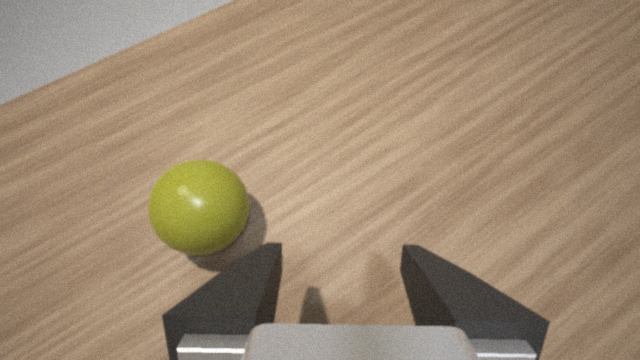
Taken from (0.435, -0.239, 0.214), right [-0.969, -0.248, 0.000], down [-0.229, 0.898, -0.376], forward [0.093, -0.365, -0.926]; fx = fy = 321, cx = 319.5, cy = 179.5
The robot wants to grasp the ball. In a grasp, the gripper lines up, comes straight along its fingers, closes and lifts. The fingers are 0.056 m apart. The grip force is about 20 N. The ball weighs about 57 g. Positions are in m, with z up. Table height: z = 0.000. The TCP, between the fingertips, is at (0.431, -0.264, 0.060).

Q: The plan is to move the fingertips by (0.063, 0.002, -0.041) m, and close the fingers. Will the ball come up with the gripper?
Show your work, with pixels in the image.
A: Open fingertips: (188, 243) and (280, 245)
Their height above the table: 0.019 m
Way in: a finger hits the ball at (174, 246).
Answer: No.

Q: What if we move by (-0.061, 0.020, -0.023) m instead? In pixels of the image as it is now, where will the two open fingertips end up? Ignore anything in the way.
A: (393, 334) and (506, 335)

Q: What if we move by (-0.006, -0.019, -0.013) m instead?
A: (306, 226) and (412, 228)
